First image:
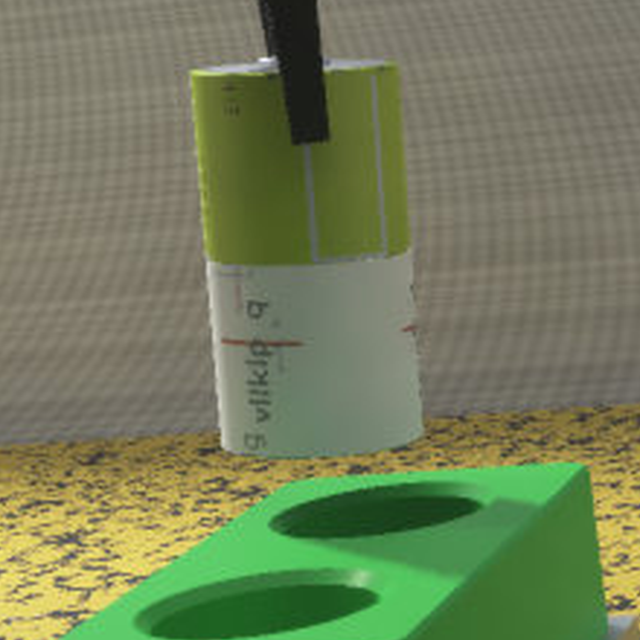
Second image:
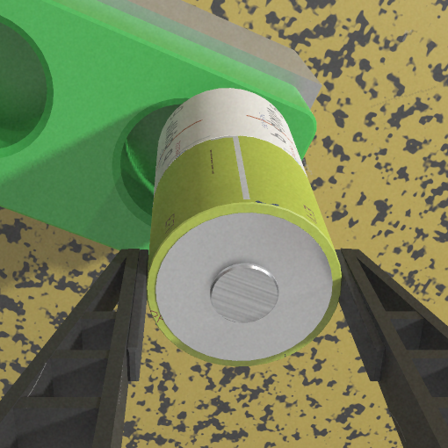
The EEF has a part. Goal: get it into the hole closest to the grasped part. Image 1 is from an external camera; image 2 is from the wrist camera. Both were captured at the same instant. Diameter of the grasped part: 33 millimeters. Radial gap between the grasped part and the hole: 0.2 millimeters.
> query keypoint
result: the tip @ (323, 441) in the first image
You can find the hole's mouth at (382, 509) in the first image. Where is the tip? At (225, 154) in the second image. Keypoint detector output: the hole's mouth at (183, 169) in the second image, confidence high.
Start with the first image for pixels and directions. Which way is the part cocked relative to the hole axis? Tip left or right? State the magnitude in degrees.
4 degrees left
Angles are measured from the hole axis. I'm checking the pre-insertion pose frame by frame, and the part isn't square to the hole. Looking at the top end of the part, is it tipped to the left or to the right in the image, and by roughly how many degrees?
To the right, about 4°
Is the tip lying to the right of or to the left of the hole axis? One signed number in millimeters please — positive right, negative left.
-8.0
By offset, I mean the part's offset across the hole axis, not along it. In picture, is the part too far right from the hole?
No
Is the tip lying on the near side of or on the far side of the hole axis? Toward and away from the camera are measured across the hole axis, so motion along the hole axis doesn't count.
Far side
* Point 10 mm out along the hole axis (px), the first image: (374, 449)
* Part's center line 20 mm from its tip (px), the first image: (314, 320)
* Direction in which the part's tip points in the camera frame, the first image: [0.03, 0.97, 0.25]
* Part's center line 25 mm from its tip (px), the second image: (231, 198)
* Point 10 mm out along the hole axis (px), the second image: (183, 182)
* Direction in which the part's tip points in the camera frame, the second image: [0.00, -0.50, 0.86]
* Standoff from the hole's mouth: 10.7 mm
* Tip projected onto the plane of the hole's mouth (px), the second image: (222, 141)
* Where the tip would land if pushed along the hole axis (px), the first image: (332, 503)
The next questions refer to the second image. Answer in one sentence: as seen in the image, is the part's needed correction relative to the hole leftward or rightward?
Its needed correction is leftward.
